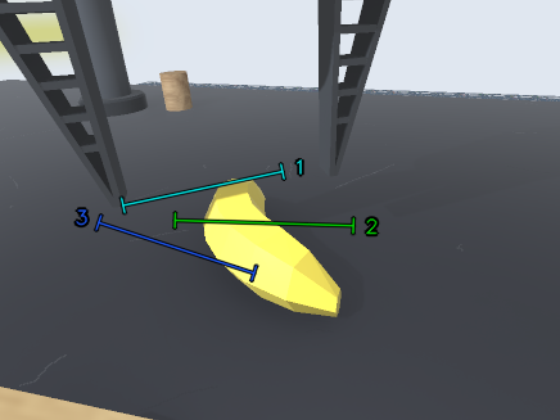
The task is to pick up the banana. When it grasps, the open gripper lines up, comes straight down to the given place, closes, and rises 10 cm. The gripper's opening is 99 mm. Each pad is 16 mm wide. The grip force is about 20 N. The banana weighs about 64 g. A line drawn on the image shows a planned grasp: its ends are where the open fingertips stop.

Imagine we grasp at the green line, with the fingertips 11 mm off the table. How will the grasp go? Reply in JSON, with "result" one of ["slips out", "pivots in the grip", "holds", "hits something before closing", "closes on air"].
{"result": "holds"}
